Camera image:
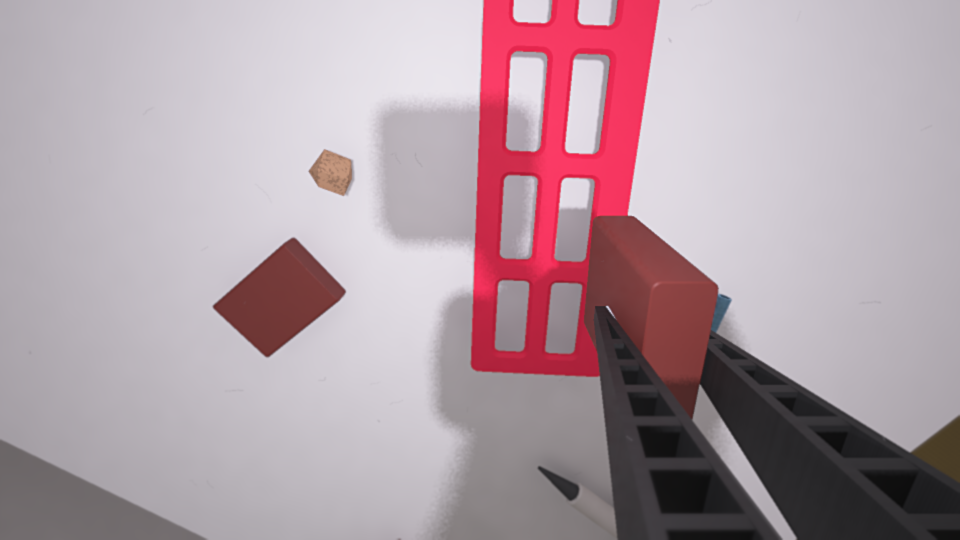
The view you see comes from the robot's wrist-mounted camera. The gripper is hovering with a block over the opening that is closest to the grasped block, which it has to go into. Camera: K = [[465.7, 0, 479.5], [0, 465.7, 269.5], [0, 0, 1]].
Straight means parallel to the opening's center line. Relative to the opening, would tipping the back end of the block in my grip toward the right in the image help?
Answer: No

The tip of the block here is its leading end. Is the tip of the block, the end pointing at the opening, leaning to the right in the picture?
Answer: No

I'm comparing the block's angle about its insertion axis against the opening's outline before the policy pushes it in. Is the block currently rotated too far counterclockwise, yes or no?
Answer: Yes.
